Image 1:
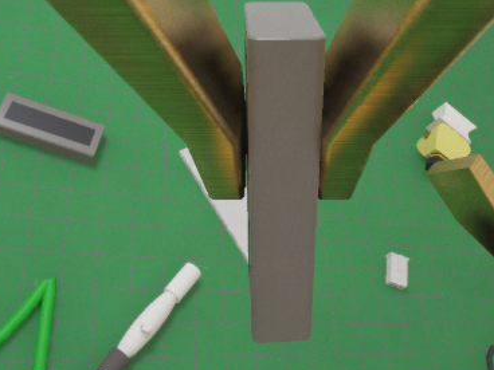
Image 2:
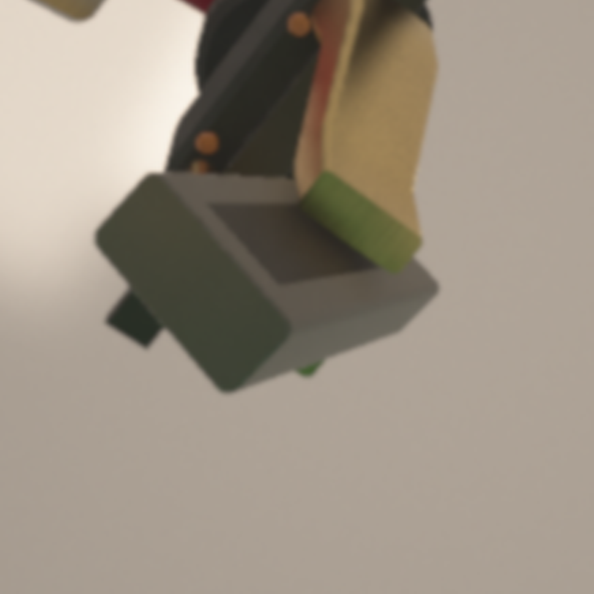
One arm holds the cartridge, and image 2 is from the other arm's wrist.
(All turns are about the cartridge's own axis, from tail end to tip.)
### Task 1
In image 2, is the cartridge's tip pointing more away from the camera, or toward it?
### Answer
toward

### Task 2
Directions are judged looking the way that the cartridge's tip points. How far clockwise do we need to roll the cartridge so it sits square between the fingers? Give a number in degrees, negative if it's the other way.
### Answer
5
